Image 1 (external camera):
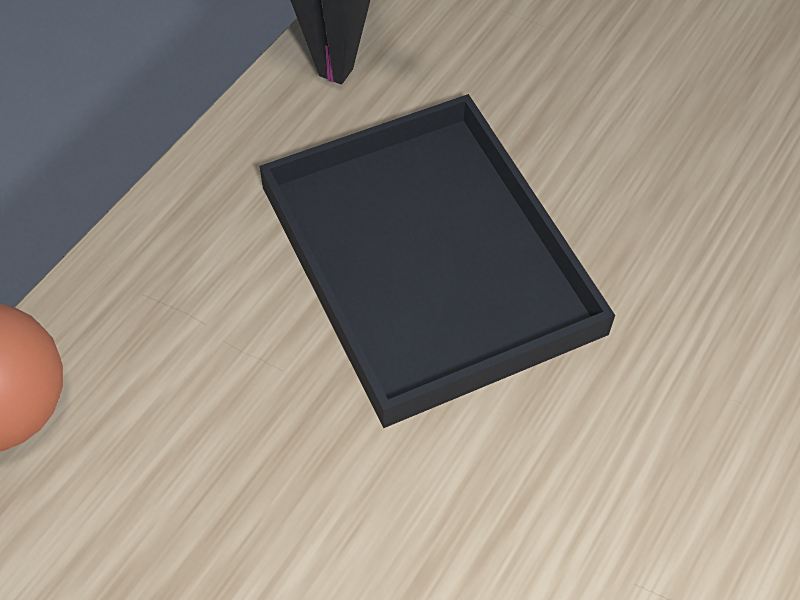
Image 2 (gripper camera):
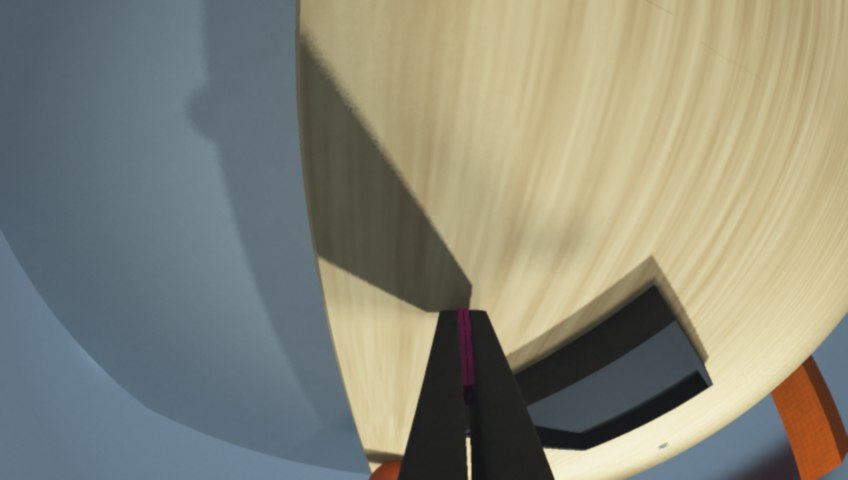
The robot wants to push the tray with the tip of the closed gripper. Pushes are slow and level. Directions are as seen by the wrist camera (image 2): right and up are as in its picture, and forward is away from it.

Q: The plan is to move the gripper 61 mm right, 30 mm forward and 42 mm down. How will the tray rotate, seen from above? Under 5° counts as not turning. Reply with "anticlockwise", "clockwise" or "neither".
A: neither
